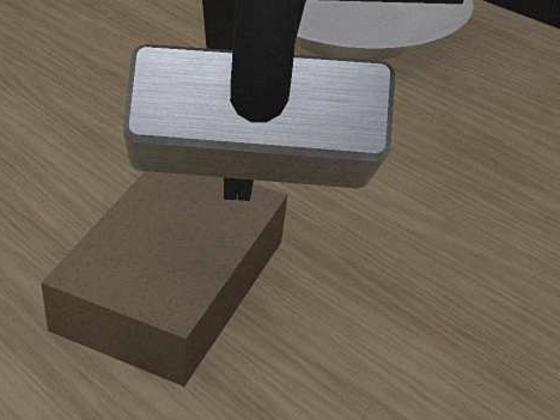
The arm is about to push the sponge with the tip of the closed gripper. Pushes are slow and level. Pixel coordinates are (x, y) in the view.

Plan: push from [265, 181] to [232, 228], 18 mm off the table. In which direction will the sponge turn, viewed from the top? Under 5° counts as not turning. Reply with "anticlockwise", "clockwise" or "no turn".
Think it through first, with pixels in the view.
In the view, it goes mostly down.
The center of mass is at [170, 261]. Projected to the push's height, it's at [170, 254].
The push's line passes right of the center of mass.
Pushing down, right of the center of mass, turns it clockwise.
Answer: clockwise
